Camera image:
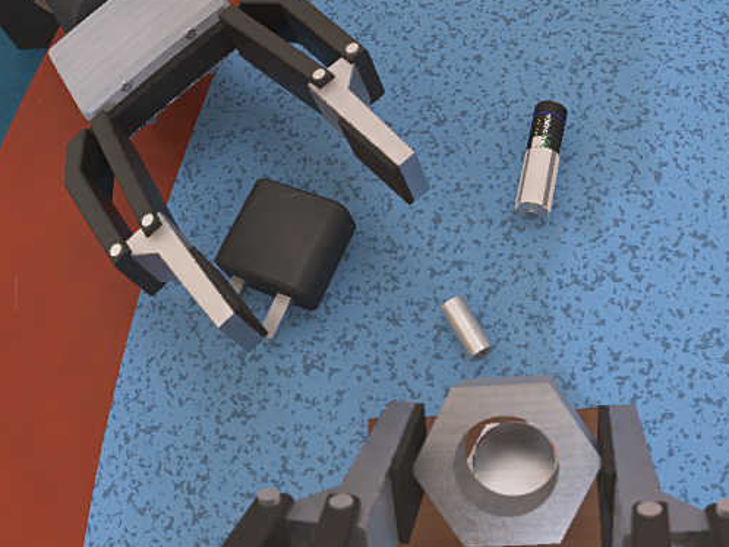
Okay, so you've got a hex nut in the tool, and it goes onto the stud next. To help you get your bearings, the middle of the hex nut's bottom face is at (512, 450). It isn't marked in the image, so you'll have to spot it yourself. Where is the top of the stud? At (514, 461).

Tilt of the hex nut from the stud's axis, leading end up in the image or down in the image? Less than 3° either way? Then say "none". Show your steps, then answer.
Leading end at (512, 450)
20 mm back along its center line: (506, 467)
If it were straight, that would be at (506, 436)
The difference has a component of 29.4 px down in the image
At about 4.23 px/mm, that's 29.4 / 4.23 = 7.0 mm
Its top leans asin(7.0 / 20) = 20° that way, so its leading end points up in the image
So: Up

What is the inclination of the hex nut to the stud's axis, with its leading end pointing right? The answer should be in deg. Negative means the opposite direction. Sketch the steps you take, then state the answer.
Leading end at (512, 450)
20 mm back along its center line: (506, 467)
If it were straight, that would be at (506, 436)
The difference has a component of 0.4 px left
At about 4.35 px/mm, that's 0.4 / 4.35 = 0.1 mm
Its top leans asin(0.1 / 20) = 0° that way
So: 0
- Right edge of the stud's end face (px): (555, 461)
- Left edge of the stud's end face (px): (474, 461)
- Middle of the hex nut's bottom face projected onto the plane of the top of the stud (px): (514, 456)
